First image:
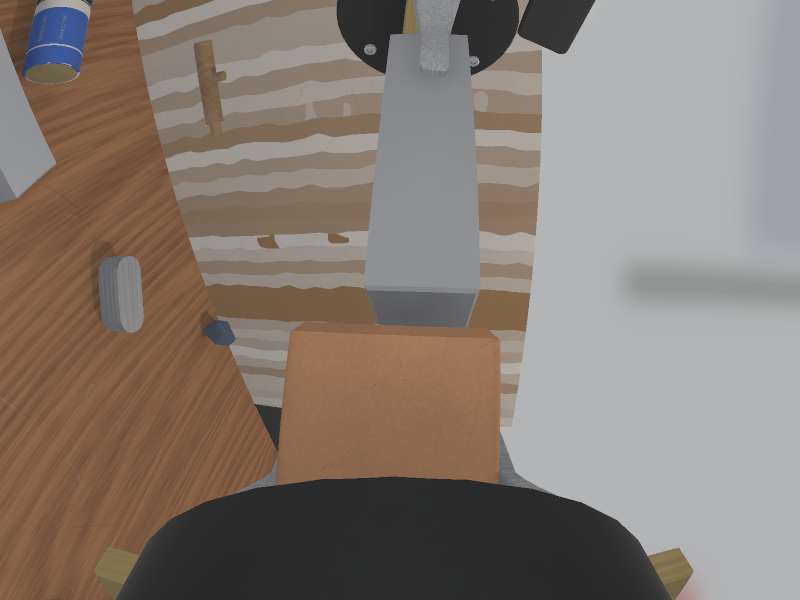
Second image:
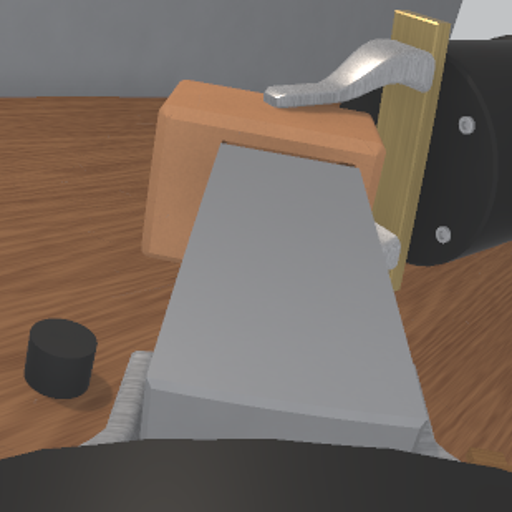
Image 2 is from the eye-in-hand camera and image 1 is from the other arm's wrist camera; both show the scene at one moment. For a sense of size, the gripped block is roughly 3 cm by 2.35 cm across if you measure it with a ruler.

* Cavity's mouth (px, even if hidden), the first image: [409, 349]
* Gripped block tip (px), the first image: [422, 313]
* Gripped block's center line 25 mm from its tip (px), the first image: [425, 219]
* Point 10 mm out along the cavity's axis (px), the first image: [411, 307]
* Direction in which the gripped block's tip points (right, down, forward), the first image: [-0.05, 0.94, -0.32]
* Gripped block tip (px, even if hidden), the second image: [280, 205]
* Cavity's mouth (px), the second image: [279, 202]
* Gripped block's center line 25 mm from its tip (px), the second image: [278, 255]
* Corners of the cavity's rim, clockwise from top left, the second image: [221, 140], [355, 164], [333, 259], [206, 237]
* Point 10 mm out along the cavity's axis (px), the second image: [278, 219]
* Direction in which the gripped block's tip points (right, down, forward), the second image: [0.00, -0.31, 0.95]
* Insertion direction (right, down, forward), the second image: [0.00, -0.31, 0.95]
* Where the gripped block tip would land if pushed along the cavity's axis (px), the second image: [280, 191]
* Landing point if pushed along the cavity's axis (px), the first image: [420, 349]
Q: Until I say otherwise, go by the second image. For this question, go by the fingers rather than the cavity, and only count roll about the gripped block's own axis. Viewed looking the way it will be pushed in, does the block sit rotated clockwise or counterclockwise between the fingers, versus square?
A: clockwise
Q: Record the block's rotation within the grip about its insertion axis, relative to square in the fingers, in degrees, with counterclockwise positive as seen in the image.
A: -8°
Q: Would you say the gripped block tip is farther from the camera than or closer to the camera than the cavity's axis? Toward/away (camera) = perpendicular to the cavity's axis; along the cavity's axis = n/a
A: Closer
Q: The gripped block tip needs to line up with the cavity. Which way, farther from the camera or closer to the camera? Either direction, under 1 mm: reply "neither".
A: Farther
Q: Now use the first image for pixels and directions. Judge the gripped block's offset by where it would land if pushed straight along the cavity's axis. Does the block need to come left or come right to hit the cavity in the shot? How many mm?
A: Left, 2.7 mm
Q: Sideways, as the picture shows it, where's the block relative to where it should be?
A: Too far right
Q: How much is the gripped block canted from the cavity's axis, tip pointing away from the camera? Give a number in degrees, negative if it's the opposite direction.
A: 0
